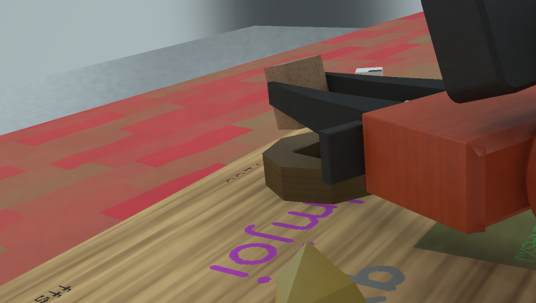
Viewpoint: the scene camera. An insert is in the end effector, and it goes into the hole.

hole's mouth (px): (322, 148)
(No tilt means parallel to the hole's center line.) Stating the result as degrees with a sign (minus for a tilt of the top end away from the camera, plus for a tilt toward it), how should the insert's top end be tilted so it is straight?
+8°
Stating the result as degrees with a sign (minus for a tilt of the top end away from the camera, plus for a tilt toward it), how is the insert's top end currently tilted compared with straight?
-8°
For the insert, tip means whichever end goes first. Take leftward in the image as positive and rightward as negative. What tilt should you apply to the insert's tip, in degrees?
8°
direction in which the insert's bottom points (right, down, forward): [0.23, 0.96, 0.16]
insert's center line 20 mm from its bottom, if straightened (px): (303, 87)
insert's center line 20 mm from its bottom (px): (297, 87)
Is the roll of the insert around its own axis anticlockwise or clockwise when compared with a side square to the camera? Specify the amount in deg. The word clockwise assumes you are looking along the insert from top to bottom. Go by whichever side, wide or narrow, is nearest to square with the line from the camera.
31° anticlockwise
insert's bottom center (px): (306, 123)
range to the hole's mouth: 37.0 cm
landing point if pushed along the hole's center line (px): (308, 151)
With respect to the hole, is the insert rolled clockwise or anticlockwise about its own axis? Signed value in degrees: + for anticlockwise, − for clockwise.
-13
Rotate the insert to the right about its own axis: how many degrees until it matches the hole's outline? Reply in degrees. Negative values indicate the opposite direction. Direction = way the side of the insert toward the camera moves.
13
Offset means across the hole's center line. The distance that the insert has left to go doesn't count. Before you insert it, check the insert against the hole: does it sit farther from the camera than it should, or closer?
Closer
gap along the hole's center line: 16 mm
